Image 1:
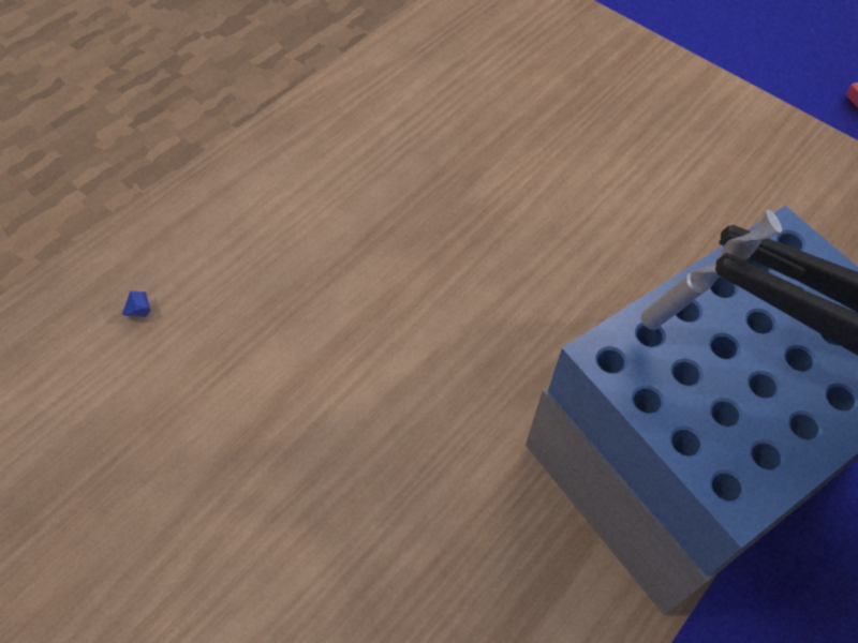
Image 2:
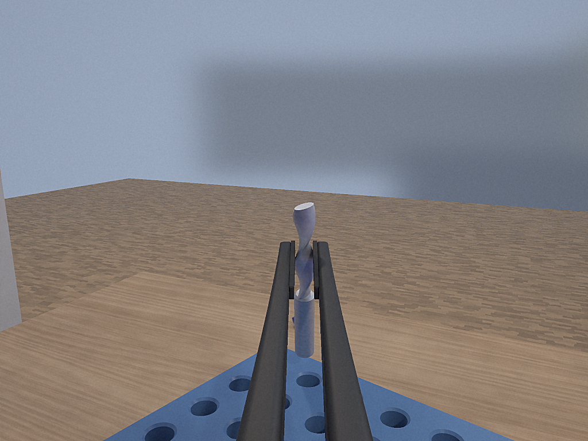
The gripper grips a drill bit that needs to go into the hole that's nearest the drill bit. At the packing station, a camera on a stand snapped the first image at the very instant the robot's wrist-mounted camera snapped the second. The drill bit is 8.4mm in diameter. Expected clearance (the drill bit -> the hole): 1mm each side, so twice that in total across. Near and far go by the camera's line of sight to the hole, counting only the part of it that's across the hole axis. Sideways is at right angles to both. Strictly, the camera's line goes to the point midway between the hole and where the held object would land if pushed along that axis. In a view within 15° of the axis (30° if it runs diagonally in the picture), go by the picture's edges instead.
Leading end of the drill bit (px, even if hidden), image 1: (649, 320)
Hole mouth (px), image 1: (650, 334)
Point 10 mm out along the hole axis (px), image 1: (657, 320)
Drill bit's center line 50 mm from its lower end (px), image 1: (730, 255)
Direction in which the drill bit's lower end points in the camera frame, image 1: [-0.29, 0.42, 0.86]
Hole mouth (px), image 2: (307, 379)
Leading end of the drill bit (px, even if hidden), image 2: (304, 352)
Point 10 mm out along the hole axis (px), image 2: (308, 358)
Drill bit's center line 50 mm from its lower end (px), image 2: (304, 256)
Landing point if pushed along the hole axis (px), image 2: (304, 375)
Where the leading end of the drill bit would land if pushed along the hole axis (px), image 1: (642, 335)
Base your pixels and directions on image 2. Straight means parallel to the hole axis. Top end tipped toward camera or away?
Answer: toward
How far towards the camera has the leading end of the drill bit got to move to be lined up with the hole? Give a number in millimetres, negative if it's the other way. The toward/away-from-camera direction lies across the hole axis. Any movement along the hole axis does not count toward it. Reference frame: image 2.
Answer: +3.0
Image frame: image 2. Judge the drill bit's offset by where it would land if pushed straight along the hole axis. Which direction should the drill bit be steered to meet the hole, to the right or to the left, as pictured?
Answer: It should be steered to the right.
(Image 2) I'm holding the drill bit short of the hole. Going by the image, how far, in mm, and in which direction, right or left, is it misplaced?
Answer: 1.6 mm, left
